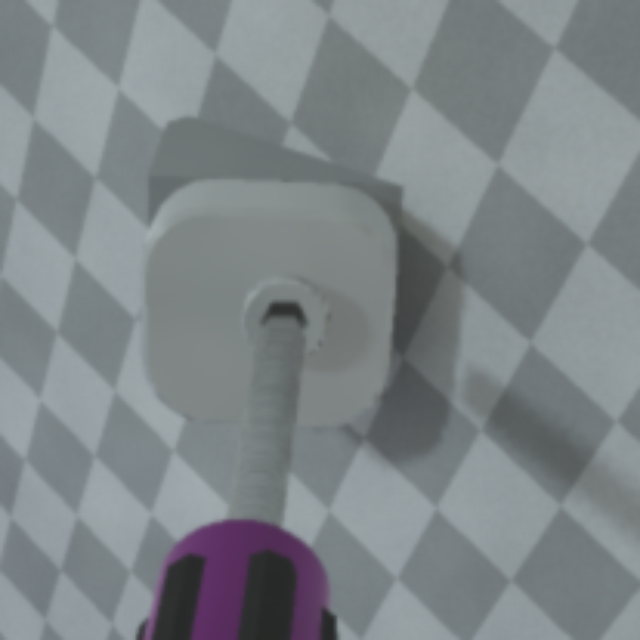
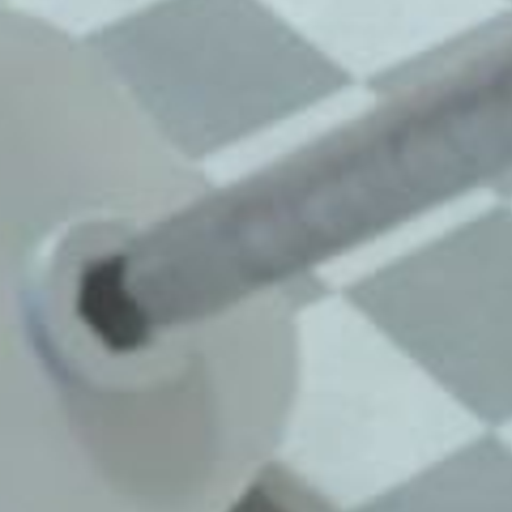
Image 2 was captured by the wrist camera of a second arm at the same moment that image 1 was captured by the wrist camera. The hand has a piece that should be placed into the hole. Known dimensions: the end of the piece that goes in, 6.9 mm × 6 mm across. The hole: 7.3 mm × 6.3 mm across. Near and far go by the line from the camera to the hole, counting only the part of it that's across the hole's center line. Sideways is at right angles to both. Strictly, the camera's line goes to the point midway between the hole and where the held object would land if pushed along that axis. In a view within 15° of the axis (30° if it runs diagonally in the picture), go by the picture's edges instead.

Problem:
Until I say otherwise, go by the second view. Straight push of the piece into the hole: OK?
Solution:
Yes. It's lined up and straight, so push it straight in.
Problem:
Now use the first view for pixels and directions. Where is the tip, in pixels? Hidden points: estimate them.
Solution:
(282, 335)
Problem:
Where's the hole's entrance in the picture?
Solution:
(284, 322)
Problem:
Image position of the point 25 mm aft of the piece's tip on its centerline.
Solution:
(270, 417)
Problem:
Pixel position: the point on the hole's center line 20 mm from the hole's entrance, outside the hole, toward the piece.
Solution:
(275, 384)
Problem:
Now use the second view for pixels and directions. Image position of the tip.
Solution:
(160, 282)
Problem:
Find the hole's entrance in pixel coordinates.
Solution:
(120, 302)
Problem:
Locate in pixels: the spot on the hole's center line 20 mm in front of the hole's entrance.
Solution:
(319, 200)
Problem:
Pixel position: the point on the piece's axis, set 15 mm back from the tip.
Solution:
(311, 204)
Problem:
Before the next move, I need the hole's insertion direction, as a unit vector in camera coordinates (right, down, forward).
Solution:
[-0.55, 0.29, 0.78]
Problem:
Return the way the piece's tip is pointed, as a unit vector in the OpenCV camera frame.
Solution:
[-0.55, 0.29, 0.78]
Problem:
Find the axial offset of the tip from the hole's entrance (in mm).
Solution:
4
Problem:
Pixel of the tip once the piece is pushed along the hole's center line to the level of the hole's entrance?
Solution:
(119, 303)
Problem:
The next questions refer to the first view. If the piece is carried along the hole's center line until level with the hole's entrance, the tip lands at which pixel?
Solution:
(284, 323)
